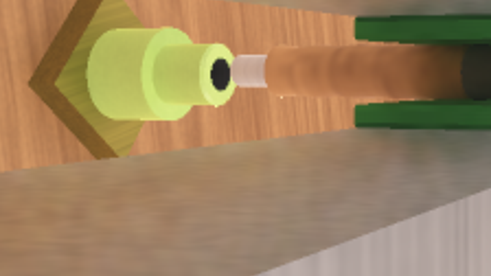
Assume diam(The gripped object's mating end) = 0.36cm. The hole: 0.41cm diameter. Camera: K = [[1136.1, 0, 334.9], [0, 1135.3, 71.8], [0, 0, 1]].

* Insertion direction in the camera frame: [-0.86, 0.00, 0.50]
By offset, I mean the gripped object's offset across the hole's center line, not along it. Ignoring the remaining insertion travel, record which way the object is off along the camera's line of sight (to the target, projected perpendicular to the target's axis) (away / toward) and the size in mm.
Toward, 3.6 mm
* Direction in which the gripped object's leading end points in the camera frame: [-0.77, -0.01, 0.64]
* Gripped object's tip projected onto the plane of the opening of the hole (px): (203, 70)
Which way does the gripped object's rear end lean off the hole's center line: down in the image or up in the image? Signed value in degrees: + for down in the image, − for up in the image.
0.2
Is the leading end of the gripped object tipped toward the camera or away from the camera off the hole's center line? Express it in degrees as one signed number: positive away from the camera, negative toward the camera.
9.5
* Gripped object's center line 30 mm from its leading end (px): (456, 72)
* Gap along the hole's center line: 5.4 mm
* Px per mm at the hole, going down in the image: 8.3
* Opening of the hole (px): (220, 74)
